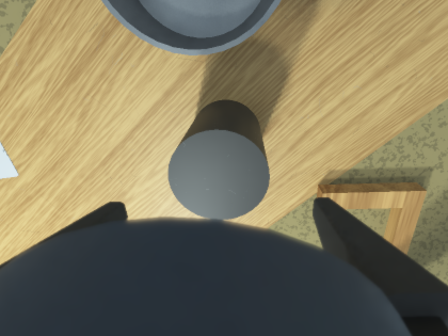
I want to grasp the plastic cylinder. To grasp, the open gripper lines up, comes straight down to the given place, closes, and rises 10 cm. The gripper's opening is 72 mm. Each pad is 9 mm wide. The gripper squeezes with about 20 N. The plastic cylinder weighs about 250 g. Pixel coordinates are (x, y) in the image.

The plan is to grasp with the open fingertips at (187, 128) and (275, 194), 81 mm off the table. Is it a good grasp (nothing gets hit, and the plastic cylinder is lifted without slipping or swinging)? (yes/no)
yes
